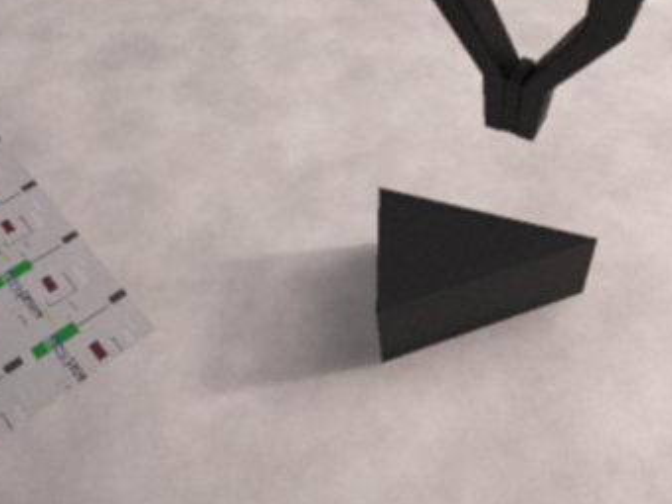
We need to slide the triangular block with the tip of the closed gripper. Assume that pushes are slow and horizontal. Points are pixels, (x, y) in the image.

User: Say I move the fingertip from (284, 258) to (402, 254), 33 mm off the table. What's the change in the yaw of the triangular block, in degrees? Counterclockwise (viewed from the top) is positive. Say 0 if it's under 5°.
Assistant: 0

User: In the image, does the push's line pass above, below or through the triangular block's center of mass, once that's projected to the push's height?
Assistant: Through it

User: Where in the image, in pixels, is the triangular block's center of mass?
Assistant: (450, 271)

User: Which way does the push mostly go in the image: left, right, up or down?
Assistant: right
